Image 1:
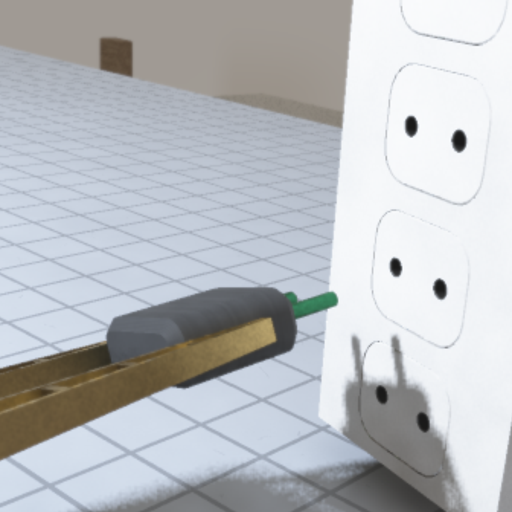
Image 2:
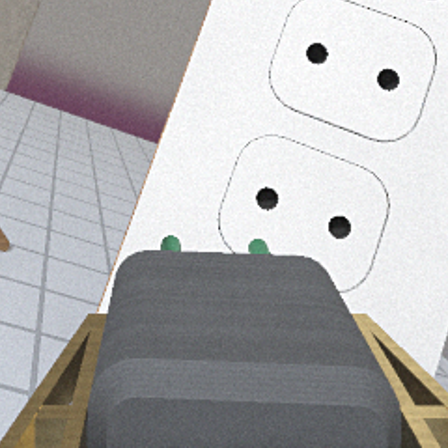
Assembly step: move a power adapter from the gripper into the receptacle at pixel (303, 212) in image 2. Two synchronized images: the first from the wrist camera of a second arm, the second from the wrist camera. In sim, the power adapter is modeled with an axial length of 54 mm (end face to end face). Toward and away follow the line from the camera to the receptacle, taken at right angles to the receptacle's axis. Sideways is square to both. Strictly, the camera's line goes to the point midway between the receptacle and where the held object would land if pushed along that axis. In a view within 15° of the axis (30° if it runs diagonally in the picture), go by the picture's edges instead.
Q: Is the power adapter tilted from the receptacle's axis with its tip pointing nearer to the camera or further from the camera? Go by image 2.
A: Nearer
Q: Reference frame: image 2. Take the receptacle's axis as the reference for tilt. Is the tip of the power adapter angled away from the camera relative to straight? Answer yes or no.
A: no
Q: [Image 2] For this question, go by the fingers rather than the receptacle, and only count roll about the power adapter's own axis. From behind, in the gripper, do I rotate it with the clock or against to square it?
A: against
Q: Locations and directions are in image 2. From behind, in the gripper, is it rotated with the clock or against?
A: with
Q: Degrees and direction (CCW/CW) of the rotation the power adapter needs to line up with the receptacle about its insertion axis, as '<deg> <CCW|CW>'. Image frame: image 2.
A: 18 CW
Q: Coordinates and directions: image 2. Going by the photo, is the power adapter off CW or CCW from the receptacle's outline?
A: It's off 18° CCW.
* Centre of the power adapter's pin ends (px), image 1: x=313, y=298
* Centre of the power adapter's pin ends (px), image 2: x=214, y=245
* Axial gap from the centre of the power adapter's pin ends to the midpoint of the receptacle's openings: 19.0 mm
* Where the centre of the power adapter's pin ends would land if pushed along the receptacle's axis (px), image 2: x=212, y=221
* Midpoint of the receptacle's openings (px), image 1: x=417, y=278
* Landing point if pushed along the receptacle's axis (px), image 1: x=368, y=289
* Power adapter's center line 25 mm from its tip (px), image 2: x=224, y=311
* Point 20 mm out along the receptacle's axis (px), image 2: x=320, y=237
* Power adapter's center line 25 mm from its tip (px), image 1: x=238, y=322
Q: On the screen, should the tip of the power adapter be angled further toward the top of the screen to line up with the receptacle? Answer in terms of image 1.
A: No
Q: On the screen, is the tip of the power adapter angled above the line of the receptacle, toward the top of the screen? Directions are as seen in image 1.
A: Yes
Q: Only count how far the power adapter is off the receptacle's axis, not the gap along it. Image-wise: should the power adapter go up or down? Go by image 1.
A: Up
